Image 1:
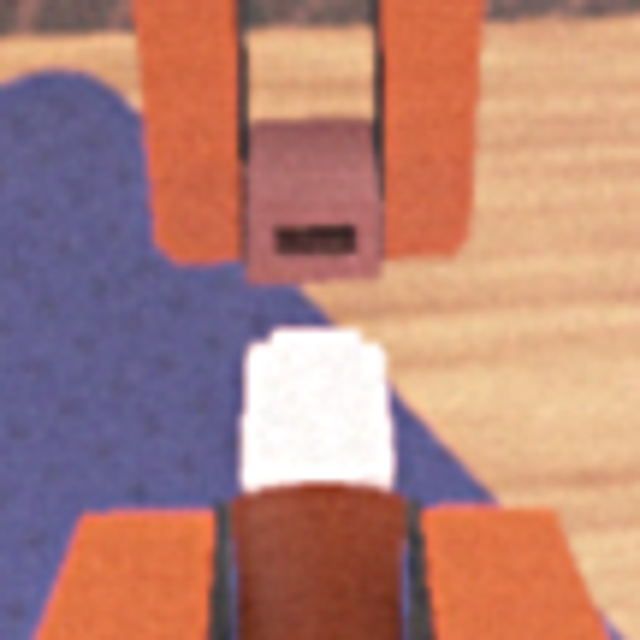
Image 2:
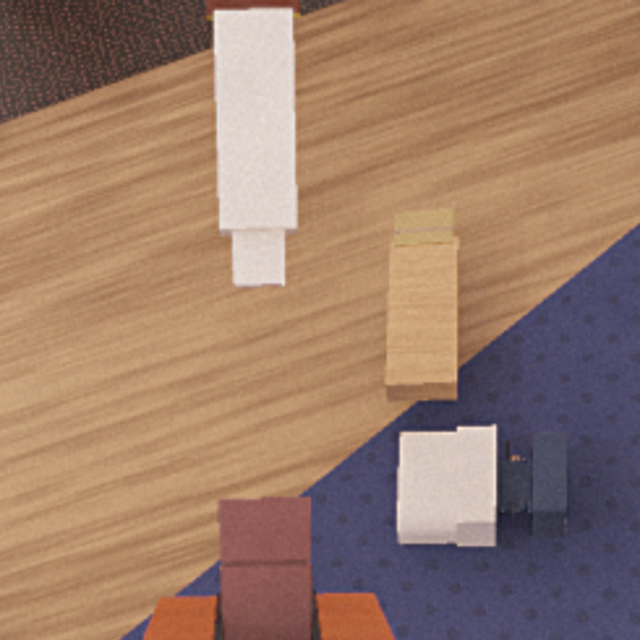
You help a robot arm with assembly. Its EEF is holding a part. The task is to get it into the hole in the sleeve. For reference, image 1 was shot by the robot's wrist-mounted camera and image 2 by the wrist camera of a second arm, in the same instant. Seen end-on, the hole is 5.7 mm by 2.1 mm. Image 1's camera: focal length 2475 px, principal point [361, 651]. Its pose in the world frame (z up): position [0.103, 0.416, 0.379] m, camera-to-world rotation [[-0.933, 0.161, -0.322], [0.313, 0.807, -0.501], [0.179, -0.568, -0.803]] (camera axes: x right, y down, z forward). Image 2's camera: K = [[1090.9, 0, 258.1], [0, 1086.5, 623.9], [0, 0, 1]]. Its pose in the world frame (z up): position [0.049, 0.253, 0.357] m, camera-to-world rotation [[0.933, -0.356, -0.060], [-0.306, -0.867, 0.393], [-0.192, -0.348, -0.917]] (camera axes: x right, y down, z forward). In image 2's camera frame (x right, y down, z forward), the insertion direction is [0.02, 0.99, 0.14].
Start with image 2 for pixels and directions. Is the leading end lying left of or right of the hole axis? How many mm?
0.0 mm

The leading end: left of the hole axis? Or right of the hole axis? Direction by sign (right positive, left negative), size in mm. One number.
0.0

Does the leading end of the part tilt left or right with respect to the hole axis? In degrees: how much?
0 degrees

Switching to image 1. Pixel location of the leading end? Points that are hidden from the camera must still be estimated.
[315, 344]

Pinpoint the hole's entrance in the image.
[313, 242]

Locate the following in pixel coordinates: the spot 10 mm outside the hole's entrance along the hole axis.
[314, 287]

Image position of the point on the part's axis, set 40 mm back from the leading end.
[320, 629]

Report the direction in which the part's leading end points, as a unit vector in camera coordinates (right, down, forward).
[-0.02, -0.44, 0.90]

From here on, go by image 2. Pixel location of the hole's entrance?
[264, 498]

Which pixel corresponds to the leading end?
[259, 285]

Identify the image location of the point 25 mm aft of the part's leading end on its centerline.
[253, 19]

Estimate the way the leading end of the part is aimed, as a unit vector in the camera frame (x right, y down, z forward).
[0.02, 0.99, 0.14]

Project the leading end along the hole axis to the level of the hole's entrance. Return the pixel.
[264, 498]

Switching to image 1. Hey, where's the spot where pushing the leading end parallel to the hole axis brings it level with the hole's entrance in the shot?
[313, 242]
